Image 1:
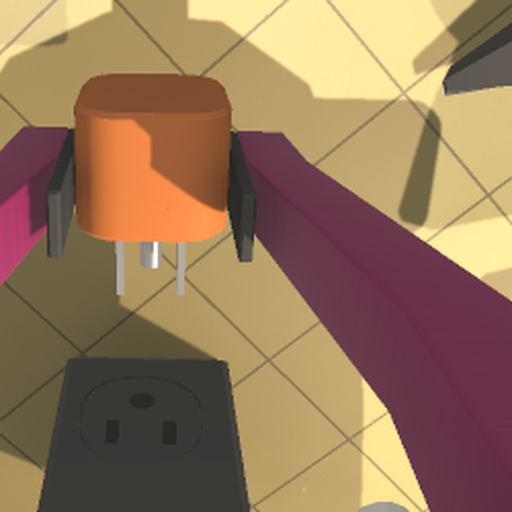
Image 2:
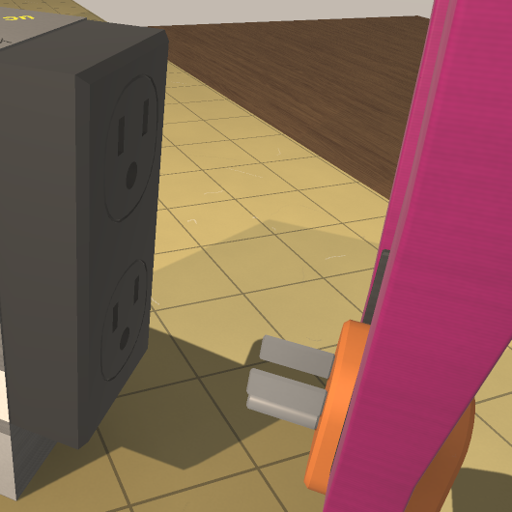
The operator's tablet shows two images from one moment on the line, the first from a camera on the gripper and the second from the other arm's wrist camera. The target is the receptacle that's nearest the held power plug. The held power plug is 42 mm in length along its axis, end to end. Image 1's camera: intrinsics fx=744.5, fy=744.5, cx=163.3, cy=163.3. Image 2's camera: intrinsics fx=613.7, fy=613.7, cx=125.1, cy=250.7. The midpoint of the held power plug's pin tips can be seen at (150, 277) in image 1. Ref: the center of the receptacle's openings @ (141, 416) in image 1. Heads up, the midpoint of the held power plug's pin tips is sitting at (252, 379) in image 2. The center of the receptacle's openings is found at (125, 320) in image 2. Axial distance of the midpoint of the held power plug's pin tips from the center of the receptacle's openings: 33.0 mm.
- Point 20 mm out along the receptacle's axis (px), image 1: (142, 341)
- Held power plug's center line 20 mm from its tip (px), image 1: (151, 193)
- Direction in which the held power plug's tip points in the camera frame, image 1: [-0.02, 0.94, 0.33]
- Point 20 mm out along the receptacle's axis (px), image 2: (202, 343)
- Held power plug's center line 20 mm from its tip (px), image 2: (340, 406)
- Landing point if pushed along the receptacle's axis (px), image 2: (122, 339)
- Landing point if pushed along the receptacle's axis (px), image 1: (147, 403)
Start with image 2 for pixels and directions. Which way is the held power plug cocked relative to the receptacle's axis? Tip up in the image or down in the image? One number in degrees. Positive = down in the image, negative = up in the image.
0
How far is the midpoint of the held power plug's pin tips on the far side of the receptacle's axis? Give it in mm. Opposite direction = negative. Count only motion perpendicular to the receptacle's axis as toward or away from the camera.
2.2
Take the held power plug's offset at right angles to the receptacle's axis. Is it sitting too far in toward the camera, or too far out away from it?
Too far out away from it
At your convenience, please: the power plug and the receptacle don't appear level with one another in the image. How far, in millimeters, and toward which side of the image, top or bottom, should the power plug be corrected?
Toward the top, 4.7 mm
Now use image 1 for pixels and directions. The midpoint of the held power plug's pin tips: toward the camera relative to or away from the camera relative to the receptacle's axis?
Away
